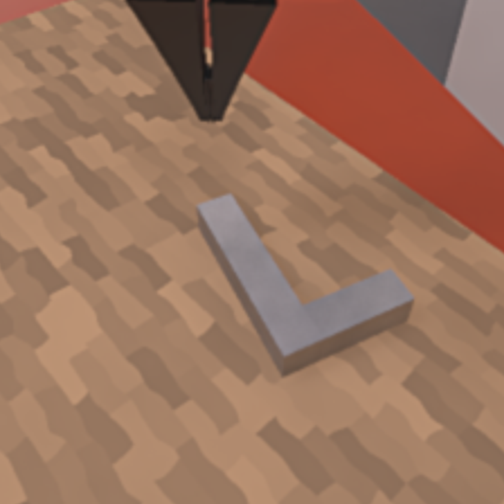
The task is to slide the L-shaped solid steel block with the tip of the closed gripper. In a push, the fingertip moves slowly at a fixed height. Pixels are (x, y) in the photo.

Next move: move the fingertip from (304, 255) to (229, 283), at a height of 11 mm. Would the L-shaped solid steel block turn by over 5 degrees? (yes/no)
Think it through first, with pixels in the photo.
In the photo, it goes mostly left.
The center of mass is at (287, 289).
The push's line passes above the center of mass.
Pushing left, above the center of mass, turns it counterclockwise.
Answer: yes
